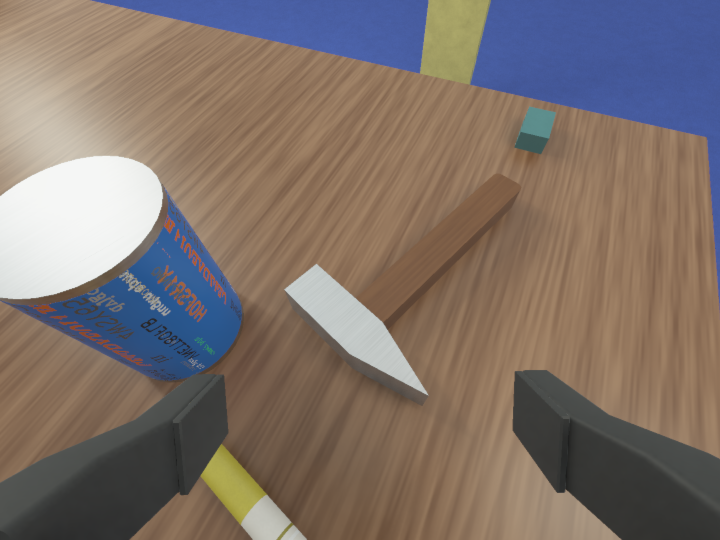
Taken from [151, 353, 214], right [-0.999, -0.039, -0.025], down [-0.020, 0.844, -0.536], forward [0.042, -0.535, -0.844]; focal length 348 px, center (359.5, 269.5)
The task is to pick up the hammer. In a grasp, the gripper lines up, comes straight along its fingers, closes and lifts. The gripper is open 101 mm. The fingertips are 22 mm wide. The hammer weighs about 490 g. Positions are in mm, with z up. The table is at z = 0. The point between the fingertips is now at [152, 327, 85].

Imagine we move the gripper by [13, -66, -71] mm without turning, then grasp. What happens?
It slips out of the fingers as they lift.

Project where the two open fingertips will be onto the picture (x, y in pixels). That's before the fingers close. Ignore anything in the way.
[271, 317] and [431, 314]

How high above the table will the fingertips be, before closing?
14 mm

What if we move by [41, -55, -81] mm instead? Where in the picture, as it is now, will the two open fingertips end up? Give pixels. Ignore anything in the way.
[229, 338] and [387, 336]

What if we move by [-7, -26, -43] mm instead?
[283, 366] and [486, 364]

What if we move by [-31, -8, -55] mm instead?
[330, 411] and [534, 409]

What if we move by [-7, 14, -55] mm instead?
[274, 461] and [492, 459]

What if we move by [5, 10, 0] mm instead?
[206, 432] and [504, 429]

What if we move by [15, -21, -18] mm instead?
[218, 361] and [452, 358]

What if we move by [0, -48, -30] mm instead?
[270, 315] and [473, 311]

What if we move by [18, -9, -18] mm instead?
[205, 389] and [449, 386]
